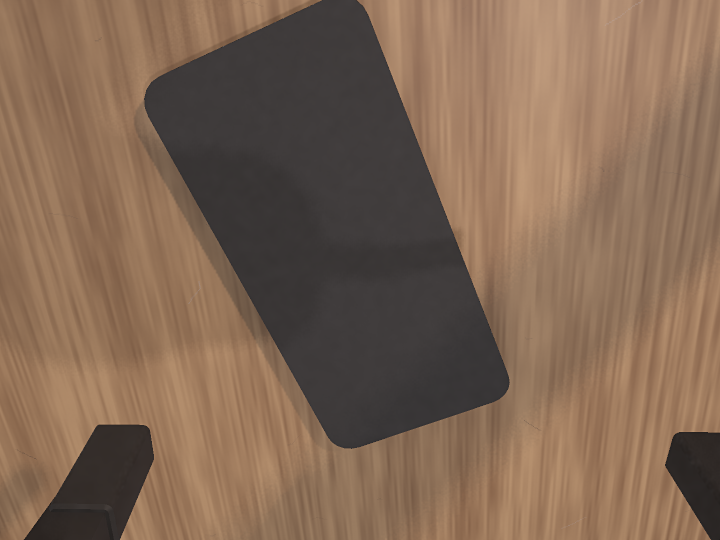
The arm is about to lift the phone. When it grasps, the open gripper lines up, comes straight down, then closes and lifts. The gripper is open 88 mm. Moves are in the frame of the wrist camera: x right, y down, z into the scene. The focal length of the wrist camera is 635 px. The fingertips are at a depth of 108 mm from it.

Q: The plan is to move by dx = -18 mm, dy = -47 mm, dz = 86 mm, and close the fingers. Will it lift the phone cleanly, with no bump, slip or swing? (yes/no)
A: yes

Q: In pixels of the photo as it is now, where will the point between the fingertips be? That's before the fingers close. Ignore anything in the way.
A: (329, 213)

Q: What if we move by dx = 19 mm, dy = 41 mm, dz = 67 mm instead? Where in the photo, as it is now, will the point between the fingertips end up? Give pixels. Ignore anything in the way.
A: (459, 526)

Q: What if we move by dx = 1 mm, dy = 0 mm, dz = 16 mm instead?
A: (407, 423)

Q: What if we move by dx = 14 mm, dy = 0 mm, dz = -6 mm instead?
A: (500, 456)
